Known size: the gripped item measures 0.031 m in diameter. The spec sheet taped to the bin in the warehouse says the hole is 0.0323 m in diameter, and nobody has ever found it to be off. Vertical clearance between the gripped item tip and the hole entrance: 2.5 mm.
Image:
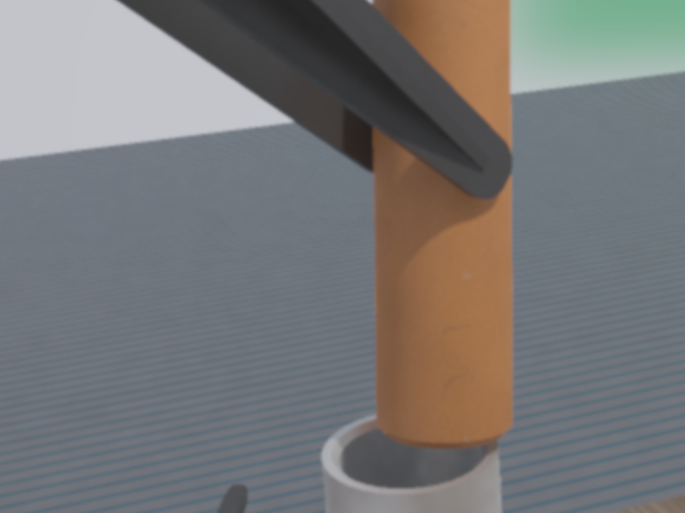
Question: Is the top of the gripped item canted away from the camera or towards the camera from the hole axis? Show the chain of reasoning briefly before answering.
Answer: If it were straight, the gripped item would be seen about 63° from end-on
It's seen about 73° from end-on
Its top leans 73 - 63 = 10° away from the camera, so its lower end points towards the camera
Answer: away

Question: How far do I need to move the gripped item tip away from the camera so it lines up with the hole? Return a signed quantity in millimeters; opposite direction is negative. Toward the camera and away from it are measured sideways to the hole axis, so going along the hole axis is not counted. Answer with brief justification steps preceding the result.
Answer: Lower end at (444, 430), hole at (409, 448)
Gap along the axis ≈ 2.5 mm
Pushed straight in, it lands at (445, 440)
Its miss has a component of 6.0 px away from the camera
Scale that way ≈ 2.1 px/mm
Offset = 6.0 / 2.1 = 2.9 mm
Answer: -2.9

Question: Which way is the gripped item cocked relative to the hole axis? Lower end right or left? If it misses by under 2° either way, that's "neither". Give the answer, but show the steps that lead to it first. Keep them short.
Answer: Lower end at (444, 430)
50 mm back along its center line: (442, 210)
If it were straight, that would be at (431, 219)
The difference has a component of 12.4 px right
At about 4.51 px/mm, that's 12.4 / 4.51 = 2.7 mm
Its top leans asin(2.7 / 50) = 3° that way, so its lower end points left
Answer: left

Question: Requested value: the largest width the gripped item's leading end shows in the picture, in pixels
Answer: 119

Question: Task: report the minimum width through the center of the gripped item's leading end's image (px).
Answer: 36

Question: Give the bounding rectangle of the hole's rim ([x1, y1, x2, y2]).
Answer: [339, 416, 481, 485]

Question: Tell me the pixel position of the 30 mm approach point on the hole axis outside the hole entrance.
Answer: (401, 323)

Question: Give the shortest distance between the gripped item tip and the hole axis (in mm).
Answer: 8.6
